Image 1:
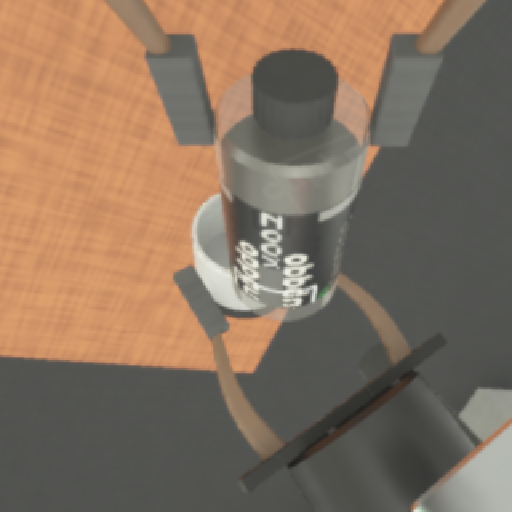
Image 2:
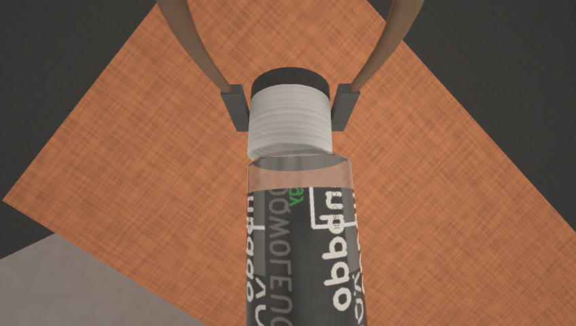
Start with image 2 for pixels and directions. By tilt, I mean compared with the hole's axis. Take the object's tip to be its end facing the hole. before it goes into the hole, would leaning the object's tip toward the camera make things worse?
yes
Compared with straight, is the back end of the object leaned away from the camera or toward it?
Away from the camera
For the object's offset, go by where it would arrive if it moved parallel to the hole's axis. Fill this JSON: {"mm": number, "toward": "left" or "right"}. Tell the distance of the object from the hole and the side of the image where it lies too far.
{"mm": 4.3, "toward": "right"}
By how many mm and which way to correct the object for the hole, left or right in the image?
4.3 mm left
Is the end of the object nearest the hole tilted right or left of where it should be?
left
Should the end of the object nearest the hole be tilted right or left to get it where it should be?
right
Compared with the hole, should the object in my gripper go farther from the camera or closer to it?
It should go farther from the camera.
